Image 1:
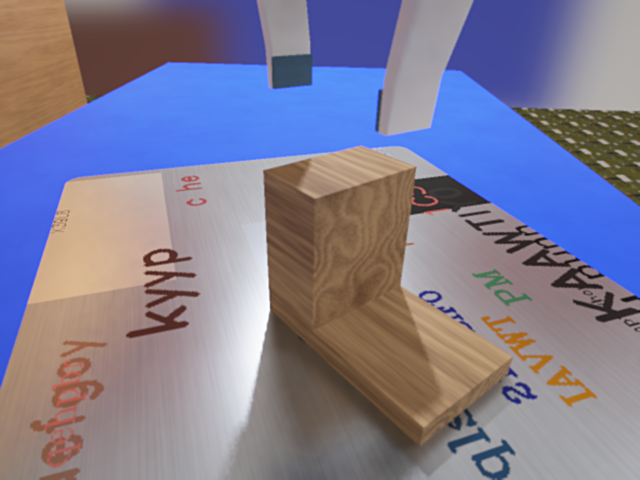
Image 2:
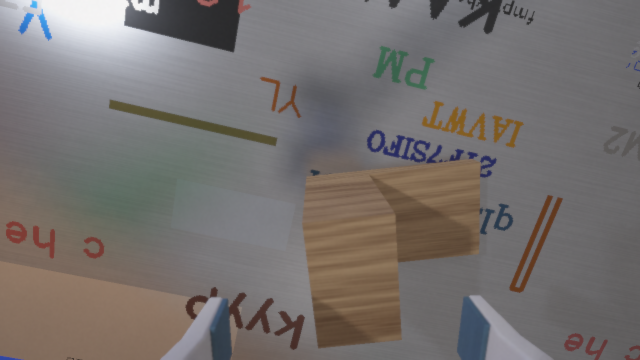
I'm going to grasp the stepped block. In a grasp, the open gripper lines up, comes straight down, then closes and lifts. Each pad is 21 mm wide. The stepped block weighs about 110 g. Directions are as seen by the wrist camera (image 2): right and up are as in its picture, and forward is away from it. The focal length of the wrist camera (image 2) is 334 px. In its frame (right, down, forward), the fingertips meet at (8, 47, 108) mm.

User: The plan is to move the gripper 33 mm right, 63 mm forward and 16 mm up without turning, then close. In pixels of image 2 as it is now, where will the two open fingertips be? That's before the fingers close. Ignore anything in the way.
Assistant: (327, 241) and (471, 240)

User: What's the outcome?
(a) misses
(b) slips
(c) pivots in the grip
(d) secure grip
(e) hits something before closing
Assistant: e

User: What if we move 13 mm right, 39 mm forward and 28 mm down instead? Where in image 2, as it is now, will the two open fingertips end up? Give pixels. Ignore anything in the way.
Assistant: (283, 350) and (451, 349)

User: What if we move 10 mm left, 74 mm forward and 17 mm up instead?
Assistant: (248, 234) and (384, 234)

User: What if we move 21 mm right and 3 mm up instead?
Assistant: (296, 315) and (524, 313)

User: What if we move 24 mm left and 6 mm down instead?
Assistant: (155, 343) and (385, 341)

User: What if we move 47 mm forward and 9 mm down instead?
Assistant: (257, 302) and (417, 300)

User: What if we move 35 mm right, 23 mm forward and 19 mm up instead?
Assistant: (336, 251) and (524, 250)
